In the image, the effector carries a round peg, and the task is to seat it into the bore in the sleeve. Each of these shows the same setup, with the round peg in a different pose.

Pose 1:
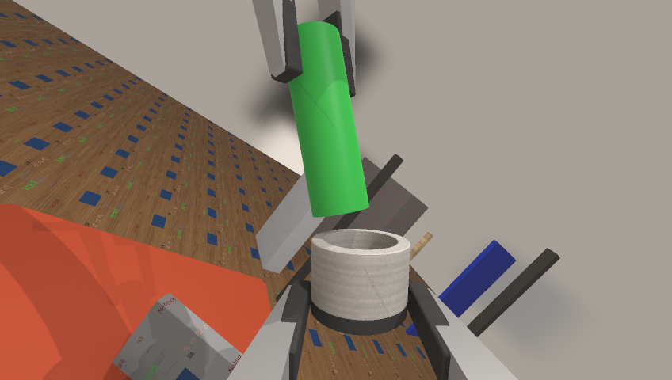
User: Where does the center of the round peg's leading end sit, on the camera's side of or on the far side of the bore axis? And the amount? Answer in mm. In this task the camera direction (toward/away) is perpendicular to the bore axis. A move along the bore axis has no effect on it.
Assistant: far side, 6.7 mm
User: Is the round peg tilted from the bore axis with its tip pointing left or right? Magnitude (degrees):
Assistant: right, 12 degrees
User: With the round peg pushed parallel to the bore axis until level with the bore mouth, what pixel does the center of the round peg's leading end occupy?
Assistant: x=340, y=233

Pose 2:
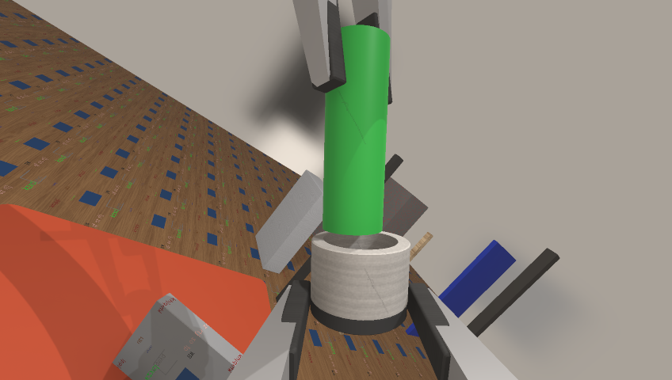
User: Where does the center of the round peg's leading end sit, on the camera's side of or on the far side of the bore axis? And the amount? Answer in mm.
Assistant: far side, 2.6 mm
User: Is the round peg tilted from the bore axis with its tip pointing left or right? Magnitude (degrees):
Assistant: 0 degrees
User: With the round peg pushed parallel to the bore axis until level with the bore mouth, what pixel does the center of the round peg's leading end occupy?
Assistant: x=351, y=236

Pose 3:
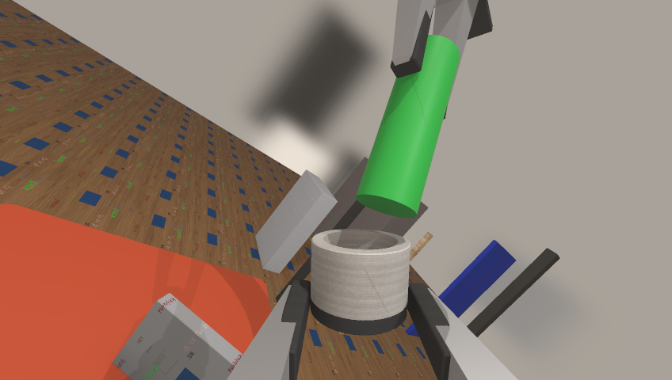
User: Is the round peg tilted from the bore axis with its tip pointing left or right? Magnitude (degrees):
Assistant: left, 15 degrees
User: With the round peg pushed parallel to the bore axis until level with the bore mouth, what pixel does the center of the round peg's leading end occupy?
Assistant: x=383, y=240

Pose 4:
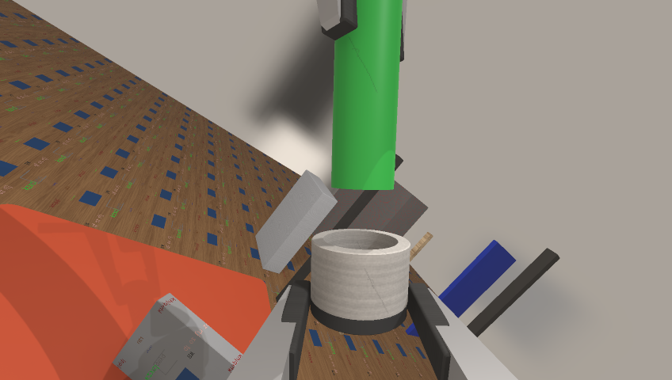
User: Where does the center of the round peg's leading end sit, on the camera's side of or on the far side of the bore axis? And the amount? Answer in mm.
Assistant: 0.0 mm
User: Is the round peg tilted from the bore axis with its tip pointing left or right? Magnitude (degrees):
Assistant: 0 degrees
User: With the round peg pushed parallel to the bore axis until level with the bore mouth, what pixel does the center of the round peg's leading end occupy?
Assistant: x=360, y=238

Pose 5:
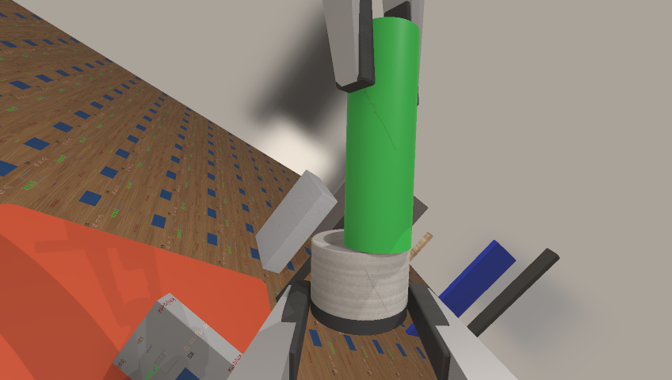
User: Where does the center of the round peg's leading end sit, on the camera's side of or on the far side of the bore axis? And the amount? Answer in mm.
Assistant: camera's side, 7.1 mm
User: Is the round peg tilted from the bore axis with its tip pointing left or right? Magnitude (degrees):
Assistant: 0 degrees
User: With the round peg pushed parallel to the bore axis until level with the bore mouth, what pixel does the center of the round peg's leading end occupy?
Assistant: x=376, y=245

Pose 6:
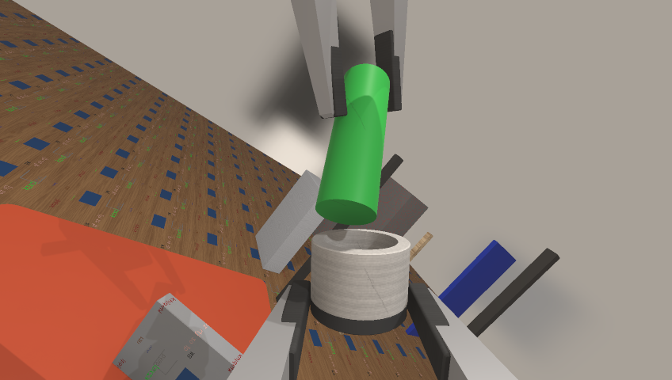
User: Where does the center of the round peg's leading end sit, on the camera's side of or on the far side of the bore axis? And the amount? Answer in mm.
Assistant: camera's side, 0.7 mm
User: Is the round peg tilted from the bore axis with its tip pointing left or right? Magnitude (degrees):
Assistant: left, 6 degrees
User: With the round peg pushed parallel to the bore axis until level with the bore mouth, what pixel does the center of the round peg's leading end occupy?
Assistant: x=344, y=238

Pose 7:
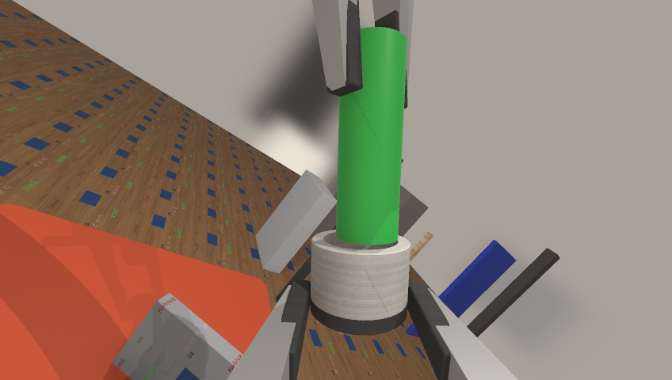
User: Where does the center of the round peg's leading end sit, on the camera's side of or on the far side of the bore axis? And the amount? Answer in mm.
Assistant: camera's side, 0.2 mm
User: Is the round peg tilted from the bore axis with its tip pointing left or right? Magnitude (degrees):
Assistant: 0 degrees
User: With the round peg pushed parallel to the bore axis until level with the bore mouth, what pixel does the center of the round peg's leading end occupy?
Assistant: x=366, y=239

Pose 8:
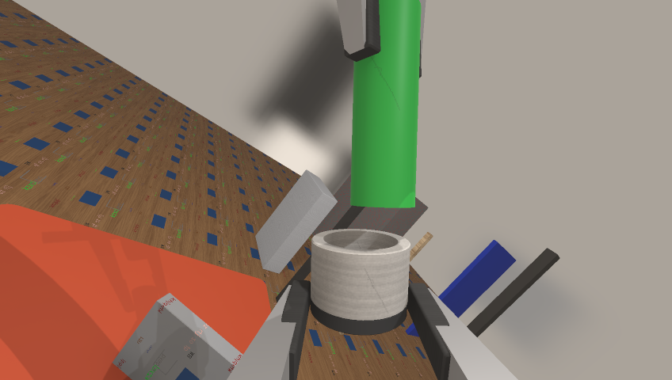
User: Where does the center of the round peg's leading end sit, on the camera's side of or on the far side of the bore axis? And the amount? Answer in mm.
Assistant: camera's side, 1.9 mm
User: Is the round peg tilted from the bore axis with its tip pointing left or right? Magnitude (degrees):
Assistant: right, 1 degree
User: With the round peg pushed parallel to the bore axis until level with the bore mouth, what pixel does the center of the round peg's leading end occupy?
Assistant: x=380, y=241
